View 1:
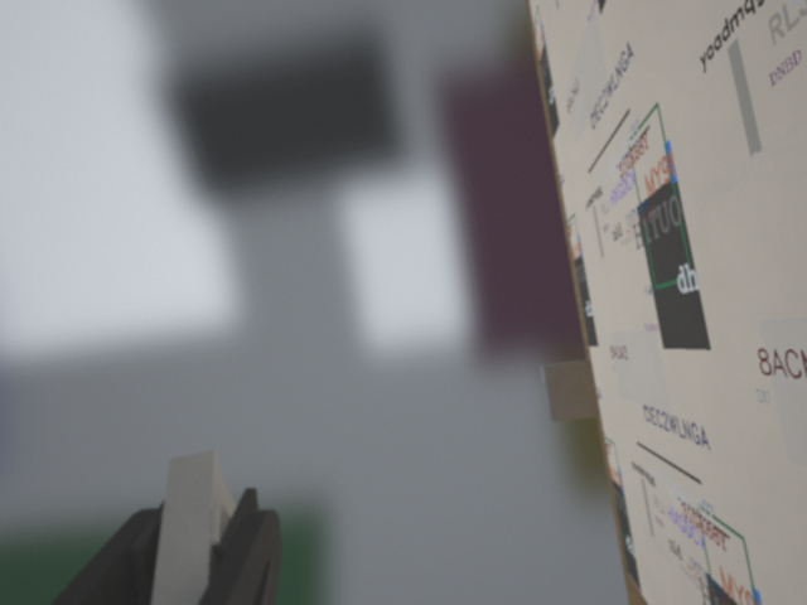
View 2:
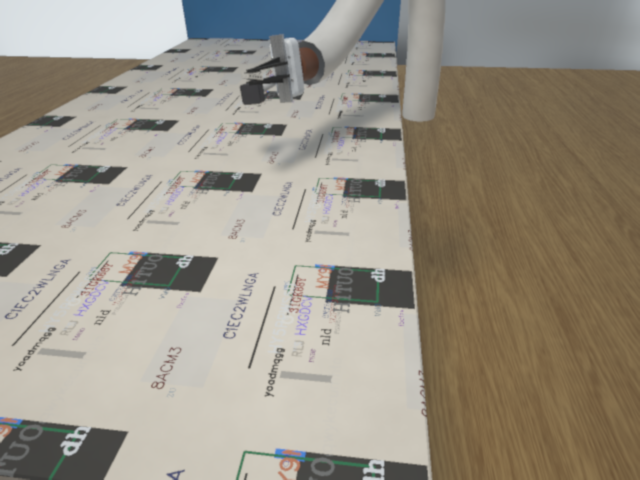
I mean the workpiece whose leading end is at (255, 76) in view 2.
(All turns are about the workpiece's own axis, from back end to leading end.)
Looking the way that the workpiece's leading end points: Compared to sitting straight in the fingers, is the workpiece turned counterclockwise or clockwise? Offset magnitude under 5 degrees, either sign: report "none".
counterclockwise

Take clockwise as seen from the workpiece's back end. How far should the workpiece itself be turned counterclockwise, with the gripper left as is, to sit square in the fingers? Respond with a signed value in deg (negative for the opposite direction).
-15.0

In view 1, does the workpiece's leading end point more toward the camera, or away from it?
away

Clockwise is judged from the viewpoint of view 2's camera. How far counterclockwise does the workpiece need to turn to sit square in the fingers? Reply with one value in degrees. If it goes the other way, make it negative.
15.0

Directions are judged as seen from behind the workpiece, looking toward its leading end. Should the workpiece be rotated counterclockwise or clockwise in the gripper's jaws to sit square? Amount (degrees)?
clockwise, 15.0 degrees
